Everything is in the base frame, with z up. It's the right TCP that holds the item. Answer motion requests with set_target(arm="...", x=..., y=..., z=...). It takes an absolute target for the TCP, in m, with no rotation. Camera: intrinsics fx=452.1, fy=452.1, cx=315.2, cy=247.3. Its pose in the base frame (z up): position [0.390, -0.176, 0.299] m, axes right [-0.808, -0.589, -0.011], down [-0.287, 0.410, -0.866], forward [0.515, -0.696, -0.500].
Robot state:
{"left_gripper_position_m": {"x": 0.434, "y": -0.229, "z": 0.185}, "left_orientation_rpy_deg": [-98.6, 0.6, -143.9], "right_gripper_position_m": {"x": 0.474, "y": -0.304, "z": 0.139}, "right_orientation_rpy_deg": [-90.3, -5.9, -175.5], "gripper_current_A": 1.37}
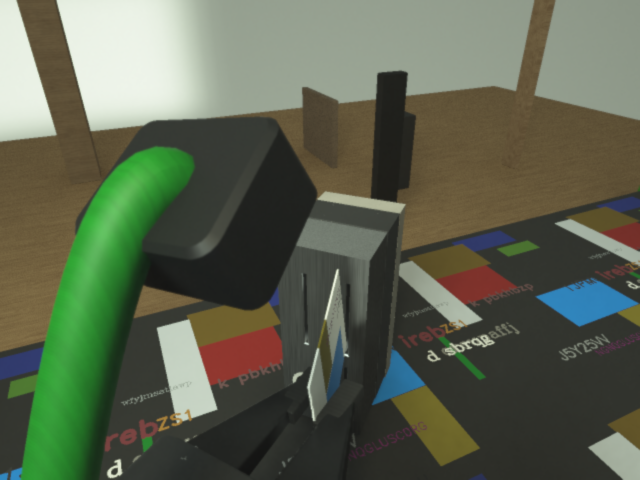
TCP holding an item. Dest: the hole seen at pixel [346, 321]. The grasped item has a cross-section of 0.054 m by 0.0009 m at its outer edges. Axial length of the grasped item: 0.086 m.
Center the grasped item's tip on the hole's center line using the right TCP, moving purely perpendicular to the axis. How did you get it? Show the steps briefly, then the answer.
Now at {"x": 0.474, "y": -0.304, "z": 0.139}
Move by {"x": 0.000, "y": 0.000, "z": -0.017}
x: 0.474 + 0.000 = 0.474
y: -0.304 + 0.000 = -0.304
z: 0.139 - 0.017 = 0.122
Answer: set_target(arm="right", x=0.474, y=-0.304, z=0.122)
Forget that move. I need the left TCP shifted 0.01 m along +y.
set_target(arm="left", x=0.434, y=-0.219, z=0.185)
